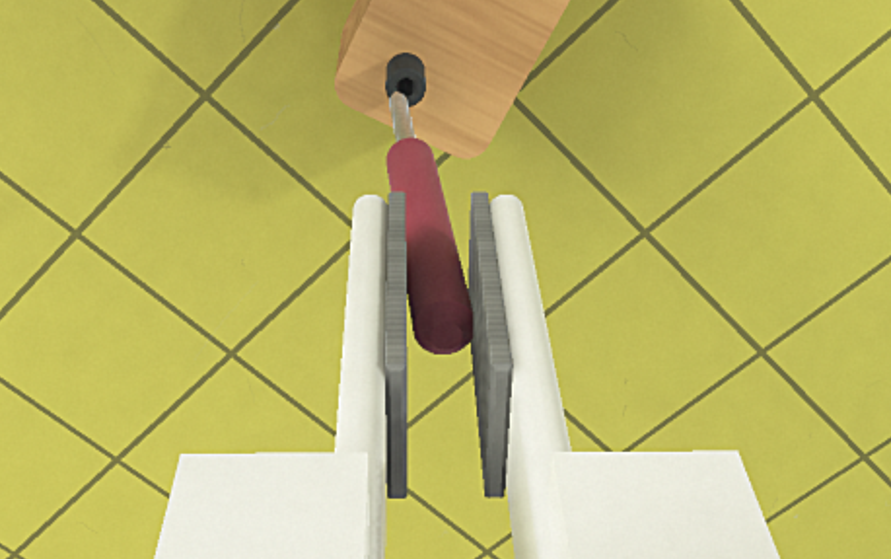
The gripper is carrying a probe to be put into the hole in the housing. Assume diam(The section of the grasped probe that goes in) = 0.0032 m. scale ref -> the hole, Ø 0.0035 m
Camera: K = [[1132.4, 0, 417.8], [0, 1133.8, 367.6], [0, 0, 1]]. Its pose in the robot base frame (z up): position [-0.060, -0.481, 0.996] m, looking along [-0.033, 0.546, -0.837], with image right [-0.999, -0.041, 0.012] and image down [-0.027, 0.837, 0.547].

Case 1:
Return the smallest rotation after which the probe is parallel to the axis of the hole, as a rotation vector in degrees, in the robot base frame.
[0, 4, 0]
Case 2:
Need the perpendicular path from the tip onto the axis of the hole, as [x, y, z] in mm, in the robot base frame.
[-1.8, 2.5, 0.0]
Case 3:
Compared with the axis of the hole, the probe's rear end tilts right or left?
Right
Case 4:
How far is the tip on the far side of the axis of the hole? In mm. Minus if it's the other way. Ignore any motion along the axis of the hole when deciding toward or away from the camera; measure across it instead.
-2.6
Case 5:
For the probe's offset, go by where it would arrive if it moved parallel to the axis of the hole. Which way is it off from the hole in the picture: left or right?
Left
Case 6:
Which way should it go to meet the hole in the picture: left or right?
Right
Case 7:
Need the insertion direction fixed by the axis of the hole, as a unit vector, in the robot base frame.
[0.00, 0.00, -1.00]
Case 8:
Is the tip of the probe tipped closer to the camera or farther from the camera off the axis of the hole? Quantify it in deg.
0°
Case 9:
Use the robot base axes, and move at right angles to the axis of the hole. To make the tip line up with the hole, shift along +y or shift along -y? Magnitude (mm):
2.5 mm +y
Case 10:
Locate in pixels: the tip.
[396, 92]
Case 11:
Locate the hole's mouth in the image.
[405, 88]
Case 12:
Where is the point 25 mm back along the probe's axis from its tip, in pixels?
[407, 147]
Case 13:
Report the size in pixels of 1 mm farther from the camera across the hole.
5.3
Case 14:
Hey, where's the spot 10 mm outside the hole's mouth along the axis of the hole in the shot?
[405, 107]
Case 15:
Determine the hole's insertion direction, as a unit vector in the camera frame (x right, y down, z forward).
[-0.01, -0.55, 0.84]
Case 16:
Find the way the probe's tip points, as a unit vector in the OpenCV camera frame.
[-0.09, -0.55, 0.83]
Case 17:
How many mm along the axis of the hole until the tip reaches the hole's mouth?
9.5 mm
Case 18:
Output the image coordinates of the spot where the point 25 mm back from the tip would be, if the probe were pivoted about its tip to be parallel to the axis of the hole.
[395, 147]
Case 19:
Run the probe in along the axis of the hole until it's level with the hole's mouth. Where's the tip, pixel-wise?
[396, 74]
